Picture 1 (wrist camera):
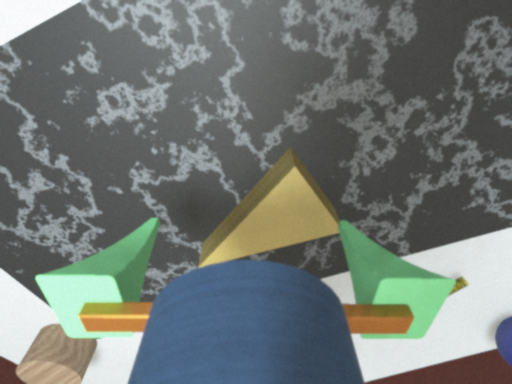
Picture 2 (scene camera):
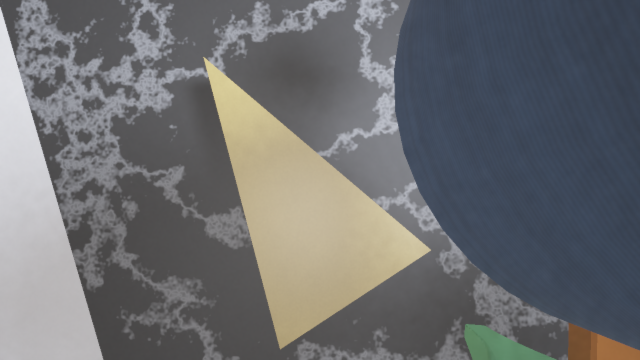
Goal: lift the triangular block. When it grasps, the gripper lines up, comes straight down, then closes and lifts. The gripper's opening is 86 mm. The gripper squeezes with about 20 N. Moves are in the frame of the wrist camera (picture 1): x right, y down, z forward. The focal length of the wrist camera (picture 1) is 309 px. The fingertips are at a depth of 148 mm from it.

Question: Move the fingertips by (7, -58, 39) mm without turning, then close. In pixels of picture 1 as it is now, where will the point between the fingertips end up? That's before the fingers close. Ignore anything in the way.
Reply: (262, 119)

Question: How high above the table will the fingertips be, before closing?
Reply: 15 mm

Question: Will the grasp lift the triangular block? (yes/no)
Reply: no

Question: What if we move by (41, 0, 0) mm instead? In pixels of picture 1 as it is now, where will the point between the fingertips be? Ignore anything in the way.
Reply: (334, 222)

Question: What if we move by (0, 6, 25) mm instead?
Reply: (250, 229)

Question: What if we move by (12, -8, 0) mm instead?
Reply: (273, 206)

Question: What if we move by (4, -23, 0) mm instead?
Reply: (258, 174)
